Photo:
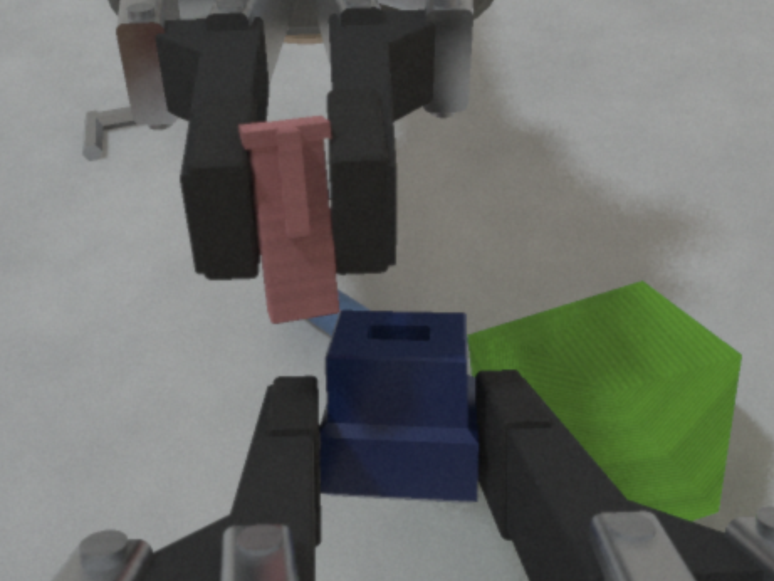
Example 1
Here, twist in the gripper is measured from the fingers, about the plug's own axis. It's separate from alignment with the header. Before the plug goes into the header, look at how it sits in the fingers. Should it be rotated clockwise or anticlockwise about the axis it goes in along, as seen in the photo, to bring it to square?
It should be rotated clockwise.
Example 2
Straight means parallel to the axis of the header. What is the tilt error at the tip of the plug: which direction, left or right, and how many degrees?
Right, 2°
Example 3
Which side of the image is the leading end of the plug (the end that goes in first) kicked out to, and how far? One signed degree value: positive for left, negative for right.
-2°
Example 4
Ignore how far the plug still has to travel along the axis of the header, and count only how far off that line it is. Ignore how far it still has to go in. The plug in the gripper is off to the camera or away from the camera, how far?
To the camera, 15.4 mm.
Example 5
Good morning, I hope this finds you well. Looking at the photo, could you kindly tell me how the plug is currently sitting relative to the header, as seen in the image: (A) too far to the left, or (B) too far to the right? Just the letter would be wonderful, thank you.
A
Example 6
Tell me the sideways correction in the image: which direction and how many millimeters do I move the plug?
Right, 13.4 mm
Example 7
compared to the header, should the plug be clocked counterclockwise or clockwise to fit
clockwise
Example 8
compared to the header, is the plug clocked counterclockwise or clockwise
counterclockwise
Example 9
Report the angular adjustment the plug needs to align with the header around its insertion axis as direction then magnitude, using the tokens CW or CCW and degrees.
CW 21
